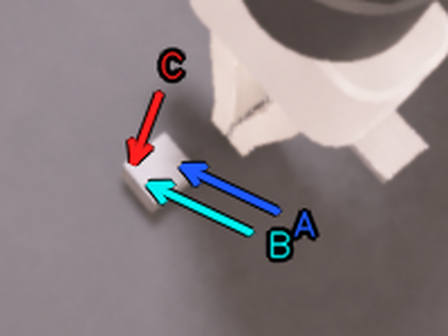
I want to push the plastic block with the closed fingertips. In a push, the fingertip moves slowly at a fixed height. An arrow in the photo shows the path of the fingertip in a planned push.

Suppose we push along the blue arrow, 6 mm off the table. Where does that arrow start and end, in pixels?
From (276, 211) to (184, 167)

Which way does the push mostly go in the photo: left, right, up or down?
left

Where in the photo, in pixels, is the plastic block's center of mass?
(157, 173)

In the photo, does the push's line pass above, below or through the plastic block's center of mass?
Above it

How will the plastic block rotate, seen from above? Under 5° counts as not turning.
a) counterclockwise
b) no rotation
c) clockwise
a
